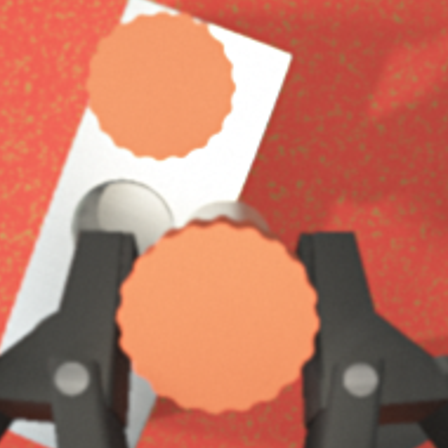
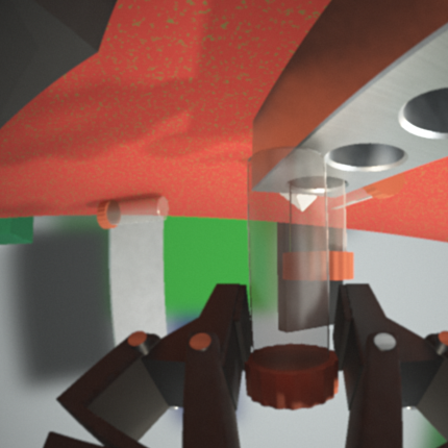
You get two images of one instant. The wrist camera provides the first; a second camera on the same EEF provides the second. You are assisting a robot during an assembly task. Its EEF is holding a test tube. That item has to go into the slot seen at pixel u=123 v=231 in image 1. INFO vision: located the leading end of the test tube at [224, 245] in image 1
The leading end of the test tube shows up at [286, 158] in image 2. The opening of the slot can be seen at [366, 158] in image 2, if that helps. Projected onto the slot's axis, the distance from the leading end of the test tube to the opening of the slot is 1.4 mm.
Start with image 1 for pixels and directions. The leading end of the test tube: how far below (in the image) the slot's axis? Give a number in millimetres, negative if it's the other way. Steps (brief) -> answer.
Leading end at [224, 245], slot at [123, 231]
Gap along the axis ≈ 1.4 mm
Pushed straight in, it lands at [224, 244]
Its miss has a component of 11.7 px down in the image
Scale that way ≈ 4.28 px/mm
Offset = 11.7 / 4.28 = 2.7 mm
Answer: 2.7
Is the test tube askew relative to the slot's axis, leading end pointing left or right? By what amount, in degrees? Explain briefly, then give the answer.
Leading end at [224, 245]
50 mm back along its center line: [220, 296]
If it were straight, that would be at [225, 303]
The difference has a component of 5.1 px left
At about 6.51 px/mm, that's 5.1 / 6.51 = 0.8 mm
Its tail end leans asin(0.8 / 50) = 1° that way, so its leading end points right
Answer: 1° right
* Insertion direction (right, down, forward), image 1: [0.01, 0.09, 1.00]
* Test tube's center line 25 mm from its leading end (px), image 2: [288, 247]
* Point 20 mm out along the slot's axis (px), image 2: [369, 225]
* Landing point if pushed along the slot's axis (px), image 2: [286, 153]
